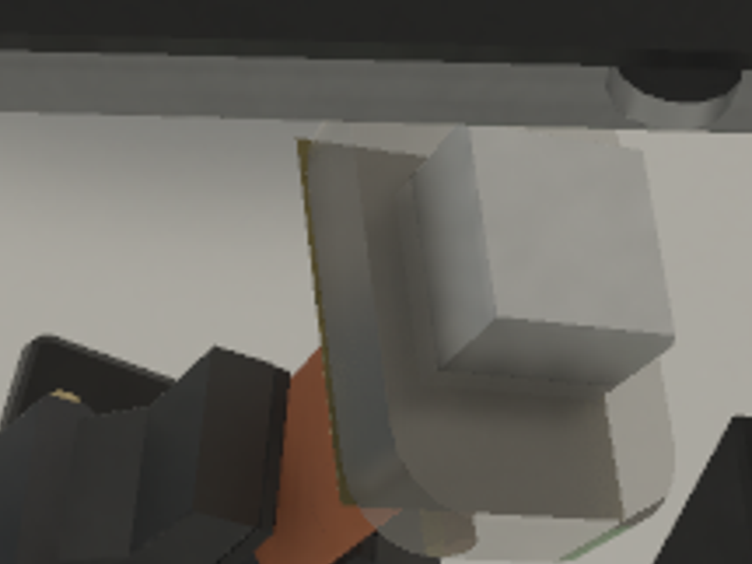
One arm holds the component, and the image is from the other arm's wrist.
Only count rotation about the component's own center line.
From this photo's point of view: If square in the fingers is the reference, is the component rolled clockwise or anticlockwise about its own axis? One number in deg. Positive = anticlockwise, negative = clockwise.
12.5
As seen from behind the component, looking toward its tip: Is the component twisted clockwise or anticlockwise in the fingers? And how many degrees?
12.5° clockwise
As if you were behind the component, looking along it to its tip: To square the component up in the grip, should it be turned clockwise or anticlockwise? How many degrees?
12.5° anticlockwise
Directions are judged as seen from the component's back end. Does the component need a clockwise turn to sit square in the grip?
no
